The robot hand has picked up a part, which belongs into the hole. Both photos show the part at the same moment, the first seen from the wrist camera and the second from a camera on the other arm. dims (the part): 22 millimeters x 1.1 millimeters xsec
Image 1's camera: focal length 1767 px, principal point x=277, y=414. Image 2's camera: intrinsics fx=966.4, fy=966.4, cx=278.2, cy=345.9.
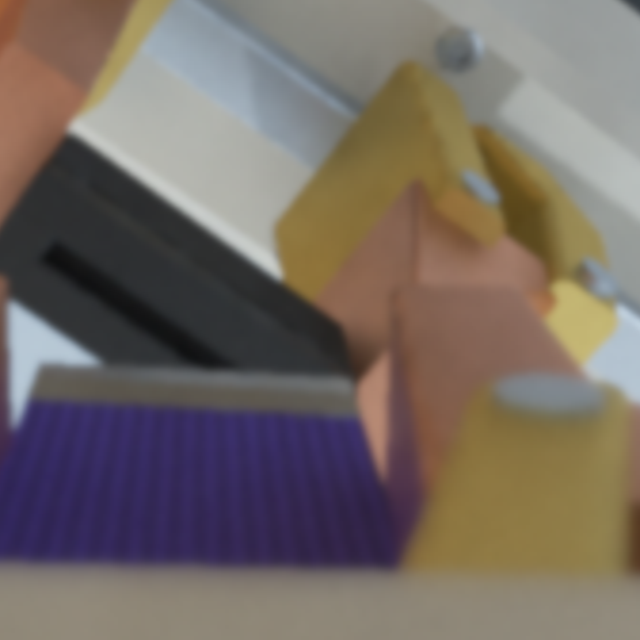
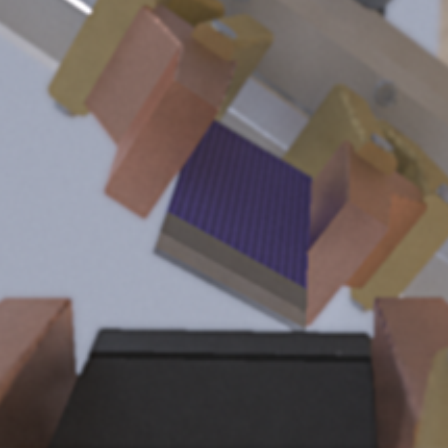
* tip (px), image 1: x=195, y=377
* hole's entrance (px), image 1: x=167, y=334
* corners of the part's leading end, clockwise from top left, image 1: x=39, y=361, x=350, y=378, x=348, y=393, x=38, y=376
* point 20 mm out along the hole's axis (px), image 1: x=154, y=405
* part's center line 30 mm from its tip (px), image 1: x=193, y=509
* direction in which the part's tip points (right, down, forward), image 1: [-0.04, -0.26, 0.97]
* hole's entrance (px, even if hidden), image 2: x=234, y=367
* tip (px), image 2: x=230, y=291
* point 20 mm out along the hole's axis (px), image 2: x=248, y=286
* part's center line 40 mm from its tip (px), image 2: x=252, y=166
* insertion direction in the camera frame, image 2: [-0.05, 0.52, -0.85]
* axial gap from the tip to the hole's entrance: 14.7 mm
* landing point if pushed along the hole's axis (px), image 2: x=217, y=352
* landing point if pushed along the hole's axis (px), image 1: x=200, y=328
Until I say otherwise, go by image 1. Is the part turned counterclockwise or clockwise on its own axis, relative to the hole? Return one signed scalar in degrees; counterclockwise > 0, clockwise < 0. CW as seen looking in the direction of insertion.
32
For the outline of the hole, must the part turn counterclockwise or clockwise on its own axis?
clockwise
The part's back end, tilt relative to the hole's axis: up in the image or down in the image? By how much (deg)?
up, 2°
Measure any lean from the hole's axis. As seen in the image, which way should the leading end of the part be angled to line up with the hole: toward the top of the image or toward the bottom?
top
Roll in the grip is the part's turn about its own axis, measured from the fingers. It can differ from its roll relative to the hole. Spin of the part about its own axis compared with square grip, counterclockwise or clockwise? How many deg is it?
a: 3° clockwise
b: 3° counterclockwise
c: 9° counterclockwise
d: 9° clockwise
a
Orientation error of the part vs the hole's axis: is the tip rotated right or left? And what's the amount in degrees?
left, 1°
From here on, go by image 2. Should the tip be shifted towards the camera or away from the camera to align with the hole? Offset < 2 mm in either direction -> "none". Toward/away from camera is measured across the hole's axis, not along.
none
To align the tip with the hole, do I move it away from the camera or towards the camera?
away
